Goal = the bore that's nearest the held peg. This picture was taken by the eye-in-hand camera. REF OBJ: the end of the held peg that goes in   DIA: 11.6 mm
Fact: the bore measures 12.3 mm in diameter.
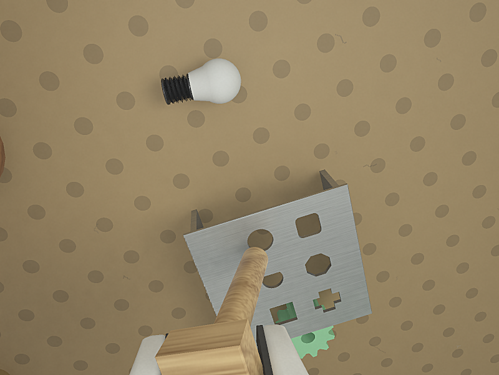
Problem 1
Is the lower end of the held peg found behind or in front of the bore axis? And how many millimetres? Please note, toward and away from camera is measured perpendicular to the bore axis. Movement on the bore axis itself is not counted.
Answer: 4.0 mm behind
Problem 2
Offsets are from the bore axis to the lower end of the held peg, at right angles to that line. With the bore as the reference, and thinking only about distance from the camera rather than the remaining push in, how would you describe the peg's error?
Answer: Further from the camera than the target
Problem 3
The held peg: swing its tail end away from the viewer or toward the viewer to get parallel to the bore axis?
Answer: Away
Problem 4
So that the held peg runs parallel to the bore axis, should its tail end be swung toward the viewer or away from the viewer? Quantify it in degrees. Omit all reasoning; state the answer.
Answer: 11.4 degrees away
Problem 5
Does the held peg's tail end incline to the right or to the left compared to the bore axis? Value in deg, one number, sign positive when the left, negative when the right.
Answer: 14.2
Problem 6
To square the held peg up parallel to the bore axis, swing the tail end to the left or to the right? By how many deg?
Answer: 14.2 degrees right
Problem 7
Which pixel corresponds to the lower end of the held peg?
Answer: (255, 258)
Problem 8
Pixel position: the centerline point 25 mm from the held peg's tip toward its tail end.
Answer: (245, 286)
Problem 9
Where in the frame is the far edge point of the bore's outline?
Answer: (263, 251)
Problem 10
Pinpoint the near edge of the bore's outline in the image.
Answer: (257, 229)
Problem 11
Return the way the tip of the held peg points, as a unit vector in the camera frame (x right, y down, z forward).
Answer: [0.17, -0.26, 0.95]
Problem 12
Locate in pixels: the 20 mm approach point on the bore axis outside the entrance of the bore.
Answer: (267, 265)
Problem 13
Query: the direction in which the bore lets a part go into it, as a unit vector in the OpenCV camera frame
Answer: [-0.12, -0.39, 0.91]
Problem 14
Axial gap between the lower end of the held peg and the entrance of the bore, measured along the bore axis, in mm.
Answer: 7.4 mm
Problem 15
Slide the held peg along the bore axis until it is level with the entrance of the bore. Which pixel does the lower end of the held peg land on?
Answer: (253, 250)
